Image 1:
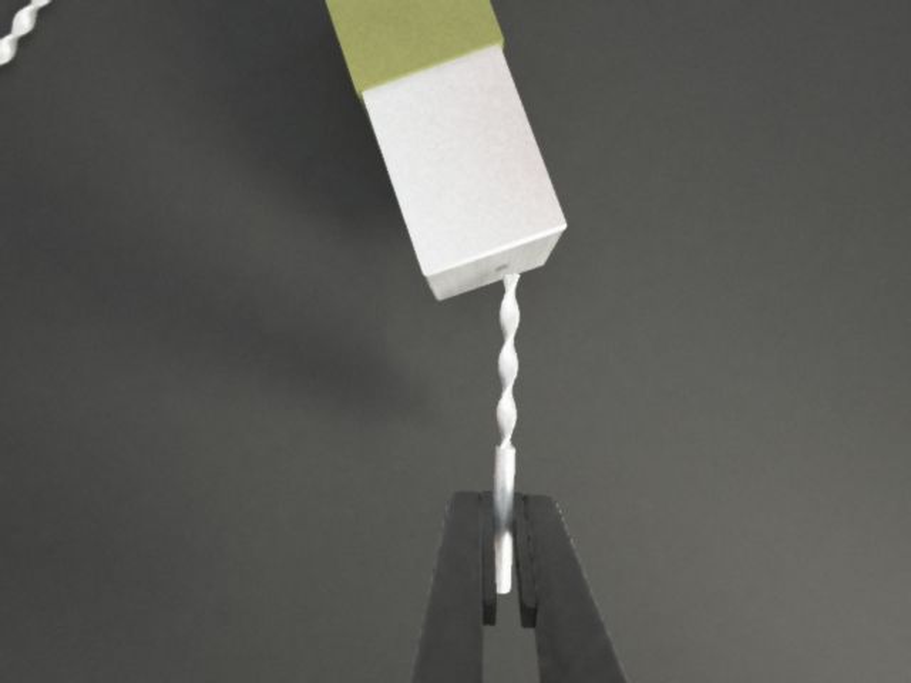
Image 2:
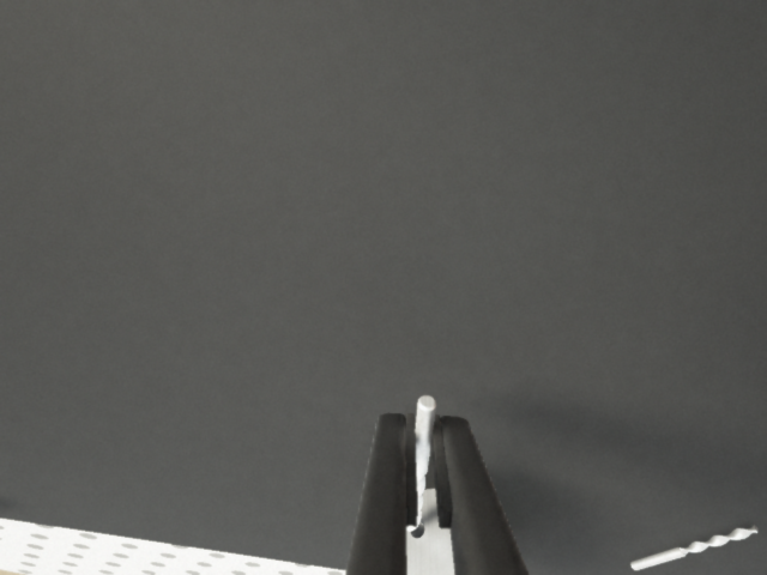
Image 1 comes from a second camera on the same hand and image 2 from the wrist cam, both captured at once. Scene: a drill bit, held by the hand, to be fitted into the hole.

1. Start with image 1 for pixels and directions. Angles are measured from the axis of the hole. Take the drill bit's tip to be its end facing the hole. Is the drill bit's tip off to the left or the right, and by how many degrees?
The right, 21°

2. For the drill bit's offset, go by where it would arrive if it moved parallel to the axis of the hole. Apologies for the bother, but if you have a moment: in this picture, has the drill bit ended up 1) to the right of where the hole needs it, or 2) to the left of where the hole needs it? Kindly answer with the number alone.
1
